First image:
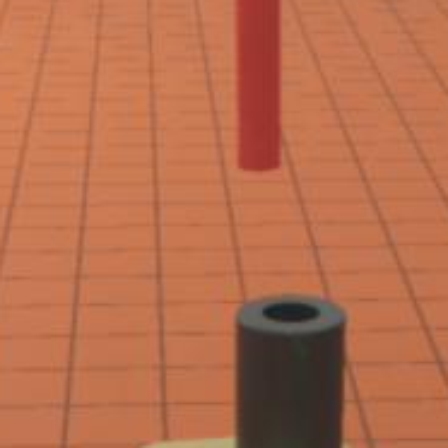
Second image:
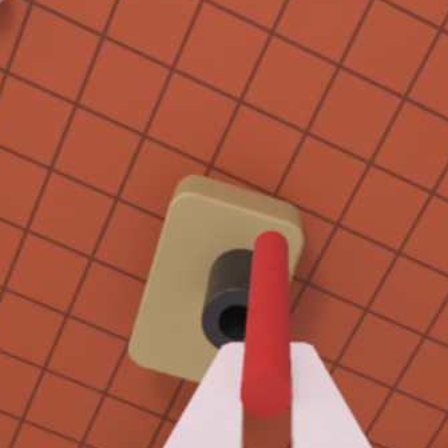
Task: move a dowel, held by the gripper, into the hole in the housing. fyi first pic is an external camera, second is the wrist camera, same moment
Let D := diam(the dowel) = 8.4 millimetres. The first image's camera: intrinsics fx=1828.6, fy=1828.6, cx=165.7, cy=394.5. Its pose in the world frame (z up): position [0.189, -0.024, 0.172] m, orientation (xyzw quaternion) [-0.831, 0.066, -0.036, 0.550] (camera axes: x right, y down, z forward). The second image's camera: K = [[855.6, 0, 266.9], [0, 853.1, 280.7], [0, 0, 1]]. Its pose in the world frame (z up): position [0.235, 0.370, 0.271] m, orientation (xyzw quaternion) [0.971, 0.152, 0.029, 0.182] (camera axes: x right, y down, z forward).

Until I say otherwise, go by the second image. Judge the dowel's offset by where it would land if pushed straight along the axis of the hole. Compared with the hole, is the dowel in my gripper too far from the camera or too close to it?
It's too close to the camera.

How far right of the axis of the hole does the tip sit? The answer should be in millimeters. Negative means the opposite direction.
7.8

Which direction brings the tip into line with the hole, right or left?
left

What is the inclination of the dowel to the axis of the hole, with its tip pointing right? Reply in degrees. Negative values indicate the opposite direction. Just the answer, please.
1
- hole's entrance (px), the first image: (290, 312)
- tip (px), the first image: (259, 165)
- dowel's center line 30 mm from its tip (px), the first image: (257, 7)
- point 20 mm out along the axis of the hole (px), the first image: (292, 205)
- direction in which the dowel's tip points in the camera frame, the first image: [0.03, 0.92, 0.40]
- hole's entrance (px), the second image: (237, 322)
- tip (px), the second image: (271, 247)
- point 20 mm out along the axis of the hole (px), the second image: (234, 354)
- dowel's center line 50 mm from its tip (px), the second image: (268, 334)
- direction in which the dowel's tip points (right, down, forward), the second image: [0.02, -0.36, 0.93]
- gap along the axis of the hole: 18.9 mm
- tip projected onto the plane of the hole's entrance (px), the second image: (271, 223)
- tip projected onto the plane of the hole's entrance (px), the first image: (258, 259)
